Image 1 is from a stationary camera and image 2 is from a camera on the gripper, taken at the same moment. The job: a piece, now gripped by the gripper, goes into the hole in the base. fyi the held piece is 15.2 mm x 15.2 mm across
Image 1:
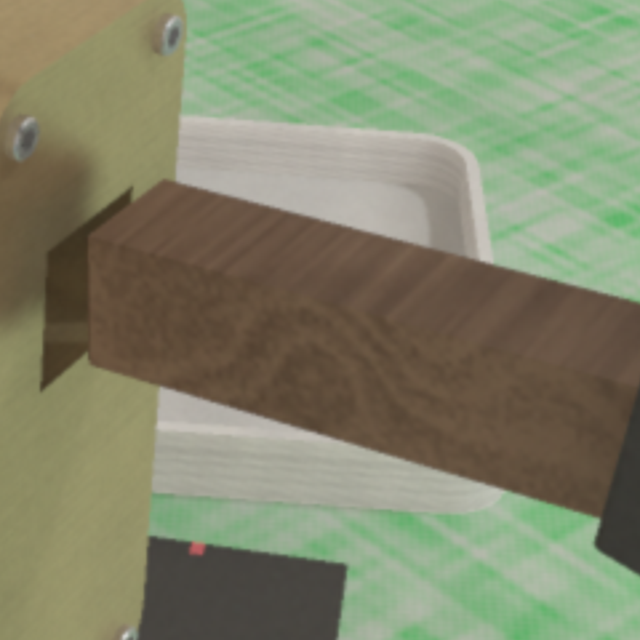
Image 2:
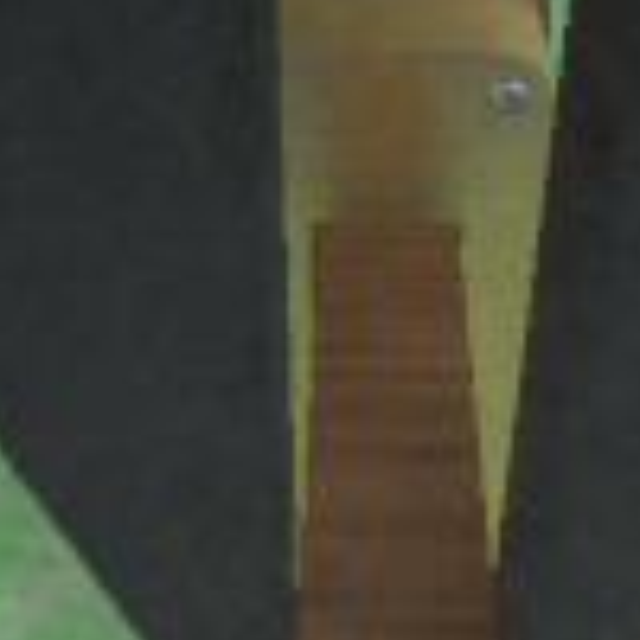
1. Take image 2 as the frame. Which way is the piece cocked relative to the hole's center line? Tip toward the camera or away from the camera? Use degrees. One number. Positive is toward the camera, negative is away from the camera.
-5

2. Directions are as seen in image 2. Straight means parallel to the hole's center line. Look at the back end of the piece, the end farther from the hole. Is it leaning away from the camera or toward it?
Toward it

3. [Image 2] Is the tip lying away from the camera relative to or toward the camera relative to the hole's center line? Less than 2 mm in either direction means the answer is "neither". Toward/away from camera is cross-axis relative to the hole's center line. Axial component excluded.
Toward

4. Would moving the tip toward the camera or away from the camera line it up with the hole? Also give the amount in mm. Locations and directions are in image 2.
Away, 3.7 mm
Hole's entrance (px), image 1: (87, 288)
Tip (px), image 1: (122, 269)
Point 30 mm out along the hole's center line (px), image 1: (338, 379)
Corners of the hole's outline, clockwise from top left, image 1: (47, 252), (133, 185), (123, 321), (40, 393)
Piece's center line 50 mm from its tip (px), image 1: (567, 394)
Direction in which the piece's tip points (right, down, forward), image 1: [-0.87, -0.21, 0.45]
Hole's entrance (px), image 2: (385, 286)
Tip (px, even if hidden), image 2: (387, 278)
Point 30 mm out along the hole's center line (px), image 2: (389, 447)
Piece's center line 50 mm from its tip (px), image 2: (392, 552)
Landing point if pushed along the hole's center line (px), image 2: (386, 259)
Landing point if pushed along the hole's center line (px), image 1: (89, 257)

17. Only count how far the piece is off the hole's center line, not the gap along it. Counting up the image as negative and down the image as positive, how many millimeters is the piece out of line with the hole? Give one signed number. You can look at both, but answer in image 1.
-3.1 mm

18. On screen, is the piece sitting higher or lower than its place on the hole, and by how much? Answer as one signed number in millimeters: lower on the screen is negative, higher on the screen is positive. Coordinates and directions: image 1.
+3.1 mm

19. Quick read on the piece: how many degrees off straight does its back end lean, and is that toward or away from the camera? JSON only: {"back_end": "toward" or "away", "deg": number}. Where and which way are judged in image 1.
{"back_end": "toward", "deg": 3}

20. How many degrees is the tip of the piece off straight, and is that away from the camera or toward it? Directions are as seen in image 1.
3°, away from the camera
